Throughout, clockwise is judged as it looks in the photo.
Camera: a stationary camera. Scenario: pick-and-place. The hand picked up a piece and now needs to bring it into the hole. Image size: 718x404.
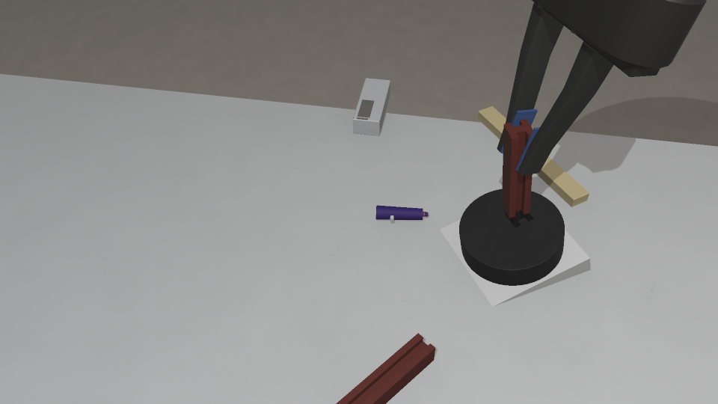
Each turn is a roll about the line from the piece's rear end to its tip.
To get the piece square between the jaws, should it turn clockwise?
no

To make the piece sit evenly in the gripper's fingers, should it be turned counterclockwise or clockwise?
counterclockwise
